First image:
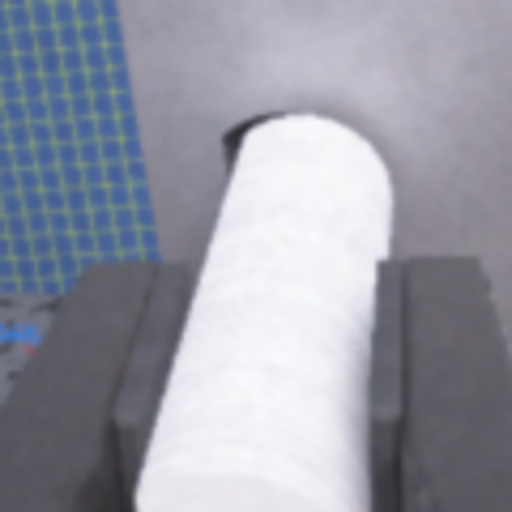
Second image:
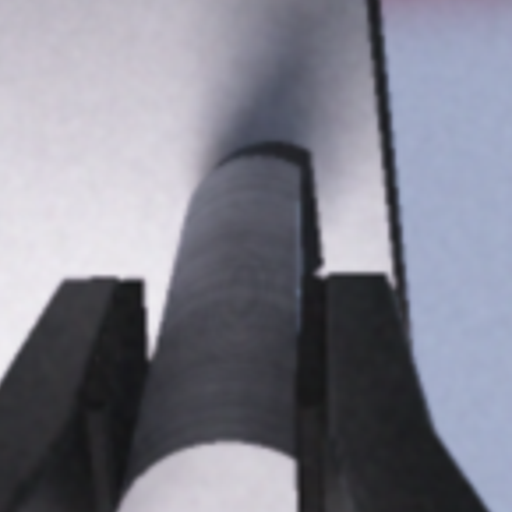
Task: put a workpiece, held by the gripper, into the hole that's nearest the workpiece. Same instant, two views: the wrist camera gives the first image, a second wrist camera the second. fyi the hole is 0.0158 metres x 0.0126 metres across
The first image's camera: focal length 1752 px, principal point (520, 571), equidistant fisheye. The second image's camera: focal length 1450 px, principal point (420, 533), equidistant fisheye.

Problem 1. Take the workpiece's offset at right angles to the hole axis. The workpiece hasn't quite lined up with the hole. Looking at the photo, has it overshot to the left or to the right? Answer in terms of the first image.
It has overshot to the right.
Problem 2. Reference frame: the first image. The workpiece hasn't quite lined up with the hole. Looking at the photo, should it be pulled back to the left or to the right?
It should be pulled back to the left.
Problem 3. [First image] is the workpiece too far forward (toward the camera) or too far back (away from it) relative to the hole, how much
too far forward, 0.9 mm
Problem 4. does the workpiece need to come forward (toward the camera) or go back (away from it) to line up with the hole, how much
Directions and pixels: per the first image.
back, 0.9 mm
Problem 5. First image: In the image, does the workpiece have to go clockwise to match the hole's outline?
No.
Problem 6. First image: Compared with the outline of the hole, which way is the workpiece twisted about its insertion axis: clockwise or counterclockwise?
It's twisted clockwise.
